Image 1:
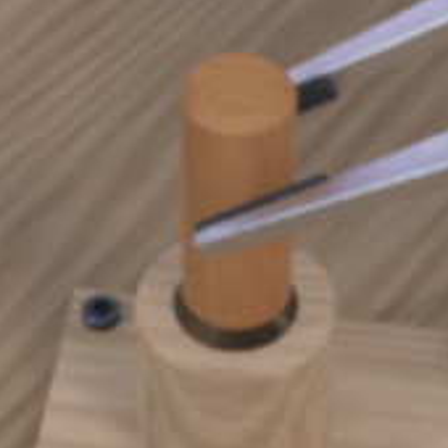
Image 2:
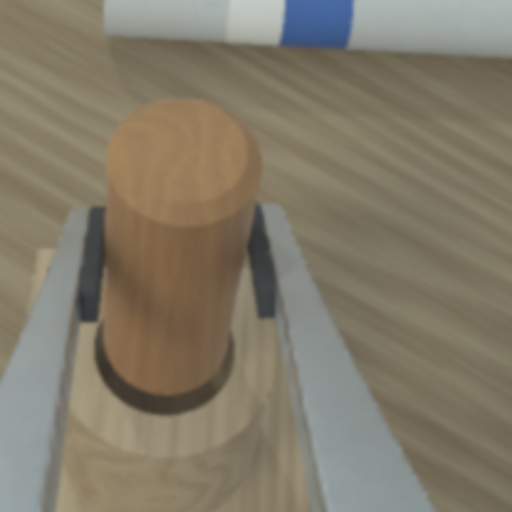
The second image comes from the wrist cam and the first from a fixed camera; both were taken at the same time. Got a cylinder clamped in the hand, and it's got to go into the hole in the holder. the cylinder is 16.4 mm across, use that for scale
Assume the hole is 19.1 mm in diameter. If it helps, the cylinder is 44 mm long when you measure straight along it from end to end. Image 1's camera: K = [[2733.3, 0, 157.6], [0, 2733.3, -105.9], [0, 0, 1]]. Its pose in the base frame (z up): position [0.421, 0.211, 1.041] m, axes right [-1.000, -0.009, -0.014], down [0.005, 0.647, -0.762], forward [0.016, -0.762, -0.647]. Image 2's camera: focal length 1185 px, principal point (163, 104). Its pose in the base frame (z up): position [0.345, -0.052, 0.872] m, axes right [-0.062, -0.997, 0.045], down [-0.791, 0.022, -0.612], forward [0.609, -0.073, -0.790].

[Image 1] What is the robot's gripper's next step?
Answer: It's lined up and straight, so guide it straight in.
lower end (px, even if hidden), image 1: (236, 294)
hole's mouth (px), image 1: (235, 303)
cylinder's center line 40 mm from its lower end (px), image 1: (238, 104)
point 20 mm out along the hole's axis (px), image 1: (236, 212)
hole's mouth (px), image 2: (164, 348)
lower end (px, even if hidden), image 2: (165, 341)
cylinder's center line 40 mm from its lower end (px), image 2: (183, 171)
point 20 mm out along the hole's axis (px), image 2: (171, 273)
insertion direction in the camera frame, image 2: [-0.04, 0.61, 0.79]
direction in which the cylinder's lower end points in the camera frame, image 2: [-0.05, 0.61, 0.79]
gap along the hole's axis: 2.0 mm
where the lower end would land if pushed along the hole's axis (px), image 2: (164, 348)
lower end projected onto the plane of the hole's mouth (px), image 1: (236, 303)
